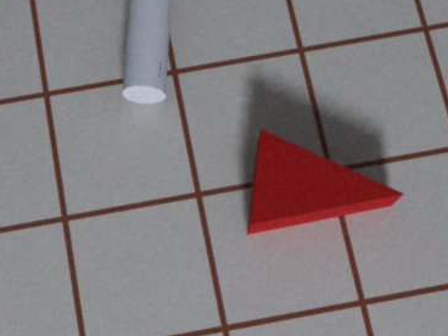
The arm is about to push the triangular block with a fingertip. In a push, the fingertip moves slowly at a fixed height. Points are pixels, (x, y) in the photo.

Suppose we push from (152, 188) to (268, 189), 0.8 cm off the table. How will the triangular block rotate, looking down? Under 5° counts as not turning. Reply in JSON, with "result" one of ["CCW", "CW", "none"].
{"result": "none"}
